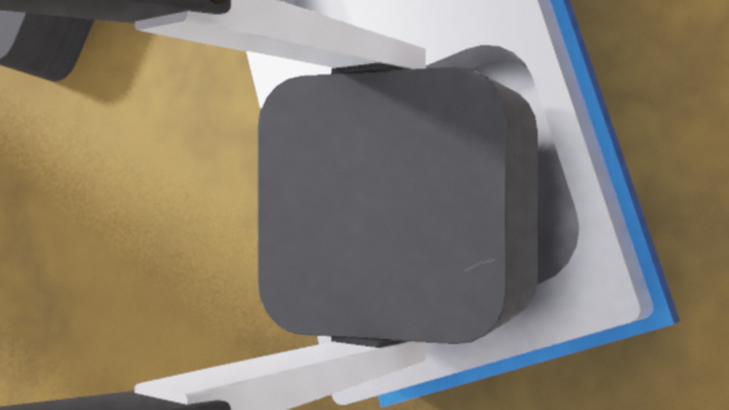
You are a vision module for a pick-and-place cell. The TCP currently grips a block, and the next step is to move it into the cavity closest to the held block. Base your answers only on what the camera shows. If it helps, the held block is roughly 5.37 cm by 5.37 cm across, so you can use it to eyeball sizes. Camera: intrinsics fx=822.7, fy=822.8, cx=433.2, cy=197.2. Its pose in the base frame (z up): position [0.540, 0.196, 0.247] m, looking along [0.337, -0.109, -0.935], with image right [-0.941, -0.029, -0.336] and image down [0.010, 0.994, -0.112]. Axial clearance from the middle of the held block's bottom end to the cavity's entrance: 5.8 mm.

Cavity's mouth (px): (438, 185)
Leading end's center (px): (424, 203)
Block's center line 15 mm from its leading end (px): (401, 204)
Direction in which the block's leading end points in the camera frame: [0.32, 0.00, 0.95]
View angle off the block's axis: 19.4 degrees
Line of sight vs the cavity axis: 20.7 degrees
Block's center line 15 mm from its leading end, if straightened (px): (400, 196)
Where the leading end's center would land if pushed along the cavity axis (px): (433, 206)

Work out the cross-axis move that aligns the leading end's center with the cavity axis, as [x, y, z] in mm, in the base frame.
[-1.1, -5.0, 0.0]

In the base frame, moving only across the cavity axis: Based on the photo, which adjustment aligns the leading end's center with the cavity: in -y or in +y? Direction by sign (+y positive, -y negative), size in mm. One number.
-5.0

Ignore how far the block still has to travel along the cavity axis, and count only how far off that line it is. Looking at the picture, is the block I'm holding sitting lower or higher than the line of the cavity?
lower

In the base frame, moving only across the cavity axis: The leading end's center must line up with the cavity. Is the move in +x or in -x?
-x

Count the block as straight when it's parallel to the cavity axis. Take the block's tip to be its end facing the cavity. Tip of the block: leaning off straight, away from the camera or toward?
Away

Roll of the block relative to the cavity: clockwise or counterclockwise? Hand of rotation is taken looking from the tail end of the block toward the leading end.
Clockwise

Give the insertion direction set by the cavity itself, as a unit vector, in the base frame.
[0.00, 0.00, -1.00]

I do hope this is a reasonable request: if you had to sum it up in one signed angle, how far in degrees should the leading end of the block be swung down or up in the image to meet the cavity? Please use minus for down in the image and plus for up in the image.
-6.0°

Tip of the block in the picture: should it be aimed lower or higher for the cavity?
lower
